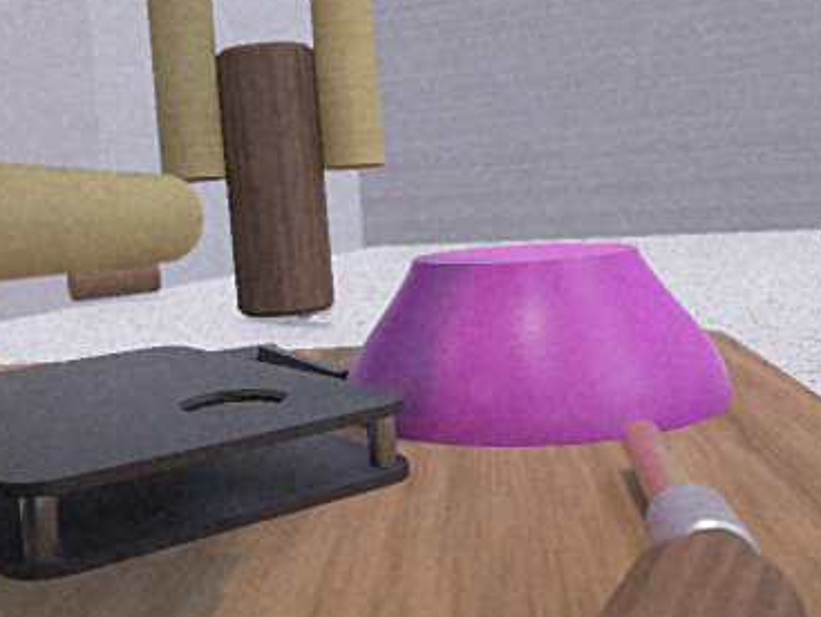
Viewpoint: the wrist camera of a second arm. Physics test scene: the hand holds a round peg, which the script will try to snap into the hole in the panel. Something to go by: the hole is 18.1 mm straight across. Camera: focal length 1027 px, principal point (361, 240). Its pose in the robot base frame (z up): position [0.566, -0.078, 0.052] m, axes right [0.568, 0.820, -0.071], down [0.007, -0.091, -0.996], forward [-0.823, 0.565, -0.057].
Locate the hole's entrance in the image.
(233, 400)

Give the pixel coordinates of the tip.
(287, 311)

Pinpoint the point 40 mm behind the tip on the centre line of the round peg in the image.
(267, 82)

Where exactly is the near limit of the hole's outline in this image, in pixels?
(232, 411)

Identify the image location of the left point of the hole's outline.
(183, 405)

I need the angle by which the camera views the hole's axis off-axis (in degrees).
78°

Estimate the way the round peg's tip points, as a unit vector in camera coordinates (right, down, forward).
[0.08, 1.00, 0.06]

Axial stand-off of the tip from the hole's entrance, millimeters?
16.1 mm

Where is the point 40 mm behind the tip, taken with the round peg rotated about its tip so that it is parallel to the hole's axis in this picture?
(269, 81)

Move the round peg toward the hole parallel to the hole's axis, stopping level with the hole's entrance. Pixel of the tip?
(293, 401)

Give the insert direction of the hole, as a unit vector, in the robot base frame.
[0.00, 0.00, -1.00]

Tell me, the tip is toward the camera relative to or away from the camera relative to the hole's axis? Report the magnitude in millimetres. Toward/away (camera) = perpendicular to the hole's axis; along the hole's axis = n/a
toward, 6.0 mm

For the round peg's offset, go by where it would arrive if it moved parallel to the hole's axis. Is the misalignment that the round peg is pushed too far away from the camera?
No

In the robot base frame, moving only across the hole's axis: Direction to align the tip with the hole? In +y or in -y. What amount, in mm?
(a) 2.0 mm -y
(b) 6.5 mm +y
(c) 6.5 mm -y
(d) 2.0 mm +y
c

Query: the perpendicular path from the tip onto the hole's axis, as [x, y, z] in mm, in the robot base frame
[-10.3, -6.5, 0.0]

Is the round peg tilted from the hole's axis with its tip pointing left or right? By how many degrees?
right, 1°

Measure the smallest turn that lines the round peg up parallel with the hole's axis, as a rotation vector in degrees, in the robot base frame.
[0, 0, 0]

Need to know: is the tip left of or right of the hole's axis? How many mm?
right, 10.7 mm

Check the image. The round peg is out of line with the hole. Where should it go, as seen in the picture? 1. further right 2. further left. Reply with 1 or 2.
2

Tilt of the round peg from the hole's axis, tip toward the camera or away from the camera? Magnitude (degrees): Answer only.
0°
